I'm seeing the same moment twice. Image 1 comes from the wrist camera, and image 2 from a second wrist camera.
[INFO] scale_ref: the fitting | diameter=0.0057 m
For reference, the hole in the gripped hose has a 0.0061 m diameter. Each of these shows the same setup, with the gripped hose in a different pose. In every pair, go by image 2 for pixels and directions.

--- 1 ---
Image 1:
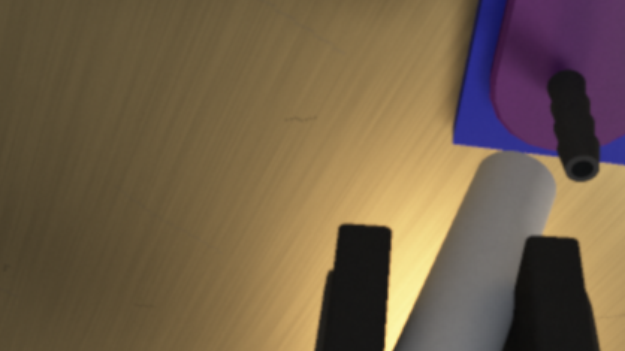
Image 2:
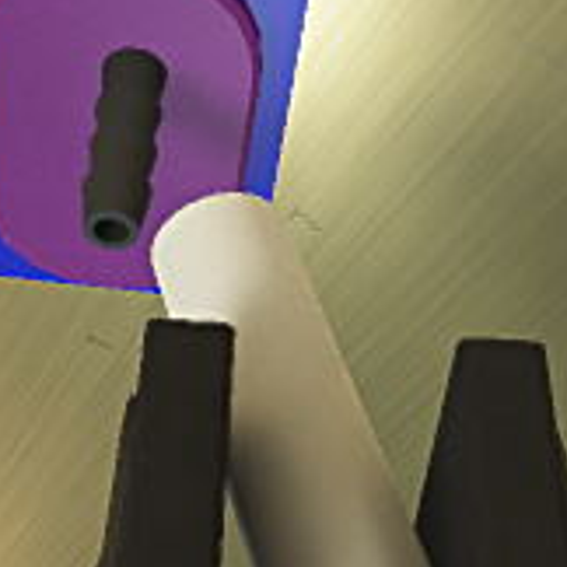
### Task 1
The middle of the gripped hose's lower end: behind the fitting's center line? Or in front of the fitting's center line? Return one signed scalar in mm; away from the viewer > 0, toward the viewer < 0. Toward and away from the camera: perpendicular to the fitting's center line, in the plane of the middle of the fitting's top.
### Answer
-2.1
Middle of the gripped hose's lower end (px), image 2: (218, 241)
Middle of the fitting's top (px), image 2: (110, 231)
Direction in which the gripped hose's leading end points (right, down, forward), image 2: [-0.29, -0.72, 0.63]

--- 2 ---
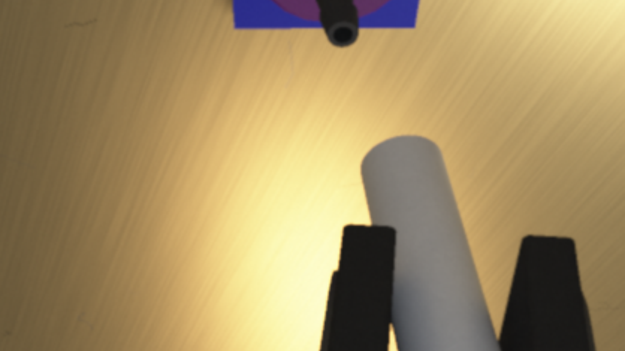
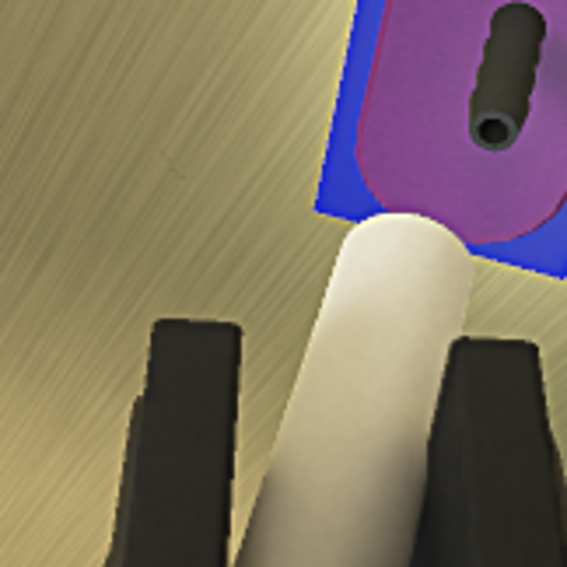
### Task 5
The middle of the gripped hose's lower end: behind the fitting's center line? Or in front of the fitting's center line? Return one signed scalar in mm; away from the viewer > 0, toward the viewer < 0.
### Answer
-2.1
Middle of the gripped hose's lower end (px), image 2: (406, 264)
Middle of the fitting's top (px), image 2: (493, 131)
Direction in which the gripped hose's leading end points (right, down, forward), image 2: [0.24, -0.65, 0.72]

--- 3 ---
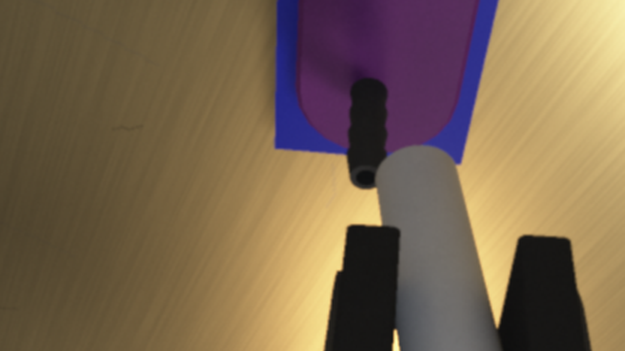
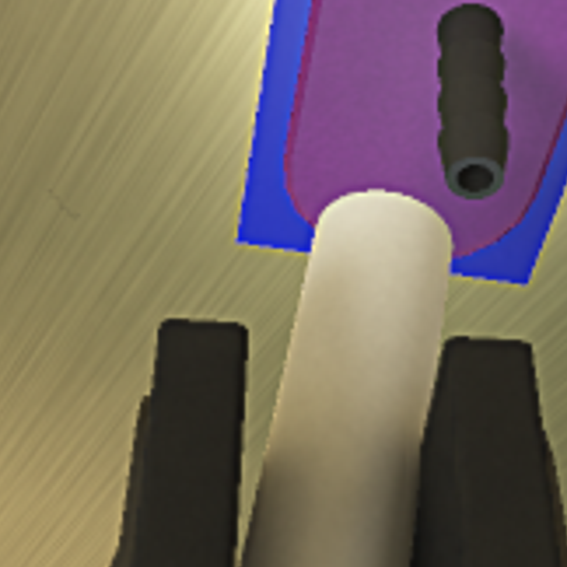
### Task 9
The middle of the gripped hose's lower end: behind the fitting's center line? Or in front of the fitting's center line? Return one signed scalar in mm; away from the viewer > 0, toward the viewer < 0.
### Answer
2.9
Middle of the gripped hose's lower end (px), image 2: (384, 237)
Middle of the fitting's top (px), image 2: (474, 178)
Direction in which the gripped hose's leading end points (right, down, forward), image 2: [0.17, -0.74, 0.65]
